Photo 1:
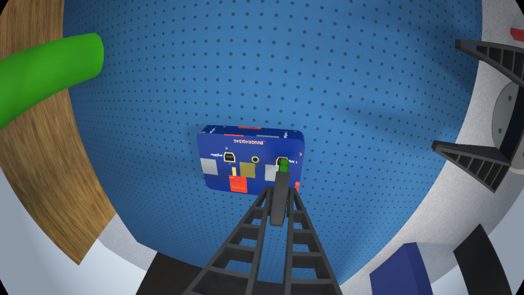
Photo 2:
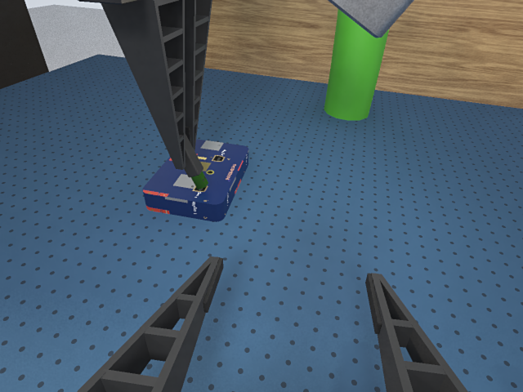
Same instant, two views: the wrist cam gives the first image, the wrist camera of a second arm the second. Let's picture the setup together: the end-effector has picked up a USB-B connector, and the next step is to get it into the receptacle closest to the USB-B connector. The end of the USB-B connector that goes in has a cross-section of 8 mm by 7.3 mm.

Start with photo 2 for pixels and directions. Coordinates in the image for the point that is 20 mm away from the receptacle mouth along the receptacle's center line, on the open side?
(198, 166)
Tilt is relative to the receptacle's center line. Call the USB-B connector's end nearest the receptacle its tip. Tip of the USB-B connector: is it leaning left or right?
Right.
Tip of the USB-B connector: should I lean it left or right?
Left.
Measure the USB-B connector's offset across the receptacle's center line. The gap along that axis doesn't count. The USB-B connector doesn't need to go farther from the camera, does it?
Yes, it does.
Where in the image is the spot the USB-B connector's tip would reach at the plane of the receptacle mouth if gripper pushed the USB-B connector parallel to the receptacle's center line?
(203, 189)
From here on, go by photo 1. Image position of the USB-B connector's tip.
(284, 161)
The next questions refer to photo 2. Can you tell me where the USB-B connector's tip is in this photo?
(203, 186)
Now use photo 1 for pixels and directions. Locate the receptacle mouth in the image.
(282, 161)
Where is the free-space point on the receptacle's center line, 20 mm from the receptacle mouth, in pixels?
(281, 176)
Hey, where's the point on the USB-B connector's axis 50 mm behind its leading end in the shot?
(276, 221)
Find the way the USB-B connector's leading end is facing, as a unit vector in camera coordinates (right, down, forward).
[0.16, -0.81, 0.56]
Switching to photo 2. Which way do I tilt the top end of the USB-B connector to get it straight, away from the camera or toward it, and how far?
Toward the camera, 12.0 degrees
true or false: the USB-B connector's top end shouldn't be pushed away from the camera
true
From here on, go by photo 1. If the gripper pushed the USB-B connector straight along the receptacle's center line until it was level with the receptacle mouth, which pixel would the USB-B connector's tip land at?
(284, 158)
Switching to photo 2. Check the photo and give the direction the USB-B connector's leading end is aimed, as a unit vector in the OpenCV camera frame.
[0.37, 0.81, 0.46]
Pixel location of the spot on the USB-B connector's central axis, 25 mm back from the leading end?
(188, 158)
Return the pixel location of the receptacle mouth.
(200, 187)
